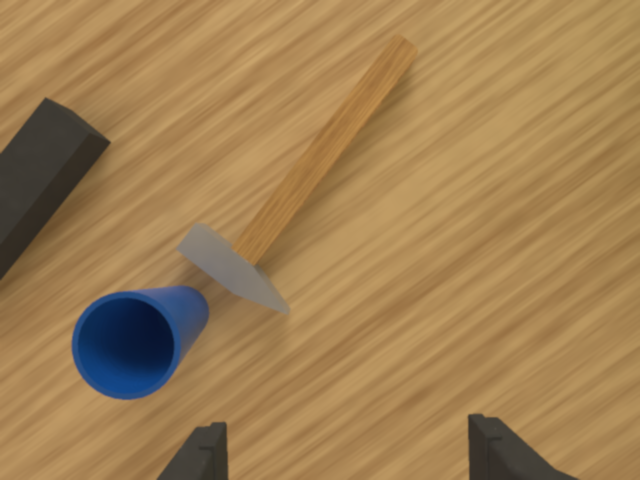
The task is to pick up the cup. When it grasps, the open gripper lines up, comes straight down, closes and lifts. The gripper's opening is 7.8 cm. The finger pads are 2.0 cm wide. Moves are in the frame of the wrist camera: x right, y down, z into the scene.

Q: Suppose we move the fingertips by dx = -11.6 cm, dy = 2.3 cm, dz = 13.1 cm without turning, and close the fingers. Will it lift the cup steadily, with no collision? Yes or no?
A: No

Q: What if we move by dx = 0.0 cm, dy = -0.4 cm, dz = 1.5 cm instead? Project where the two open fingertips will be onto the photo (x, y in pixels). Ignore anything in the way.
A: (237, 422) and (452, 415)

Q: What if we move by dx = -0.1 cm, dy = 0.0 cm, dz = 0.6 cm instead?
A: (228, 446) and (457, 438)

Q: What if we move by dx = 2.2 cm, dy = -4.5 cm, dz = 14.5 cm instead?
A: (309, 277) and (423, 273)

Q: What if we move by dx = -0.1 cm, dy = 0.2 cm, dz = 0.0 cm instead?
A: (225, 460) and (465, 453)

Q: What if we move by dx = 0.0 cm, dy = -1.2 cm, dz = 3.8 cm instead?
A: (248, 378) and (435, 372)

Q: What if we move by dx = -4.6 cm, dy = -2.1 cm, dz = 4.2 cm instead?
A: (144, 354) and (326, 349)

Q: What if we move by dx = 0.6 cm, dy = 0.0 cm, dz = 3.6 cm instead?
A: (261, 409) and (449, 403)

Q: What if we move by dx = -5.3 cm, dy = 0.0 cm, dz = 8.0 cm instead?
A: (161, 374) and (310, 369)
